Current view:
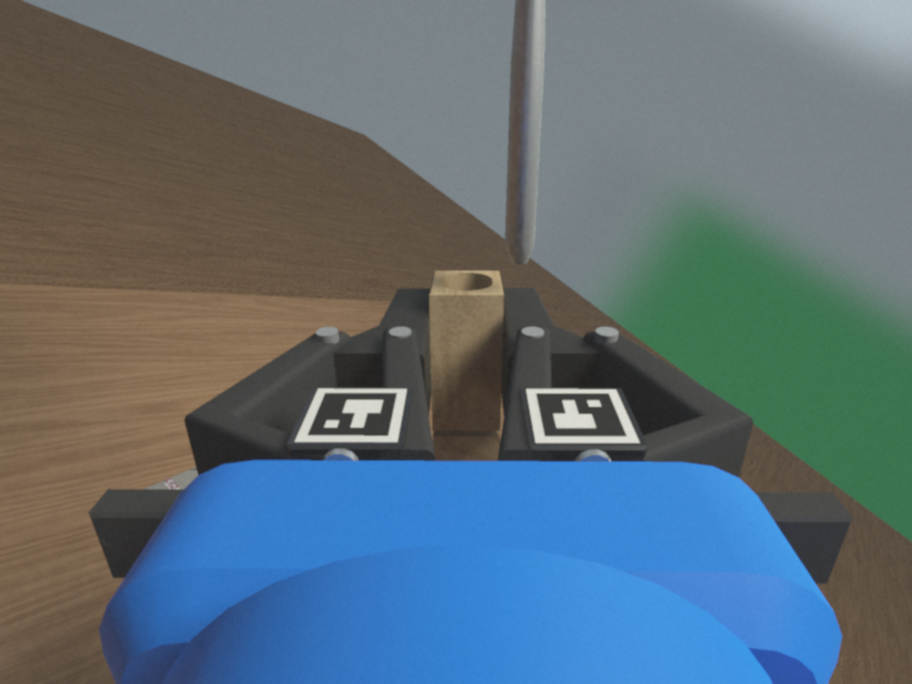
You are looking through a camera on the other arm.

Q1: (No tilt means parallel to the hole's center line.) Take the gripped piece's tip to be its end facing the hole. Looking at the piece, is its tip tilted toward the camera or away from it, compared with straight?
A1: away
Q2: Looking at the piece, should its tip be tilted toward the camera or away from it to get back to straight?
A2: toward
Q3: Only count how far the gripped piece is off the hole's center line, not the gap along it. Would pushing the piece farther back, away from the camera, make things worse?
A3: No
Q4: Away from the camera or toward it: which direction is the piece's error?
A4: Toward the camera.
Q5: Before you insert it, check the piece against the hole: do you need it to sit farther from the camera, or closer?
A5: Farther
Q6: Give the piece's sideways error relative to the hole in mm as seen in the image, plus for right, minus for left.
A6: +12.1 mm
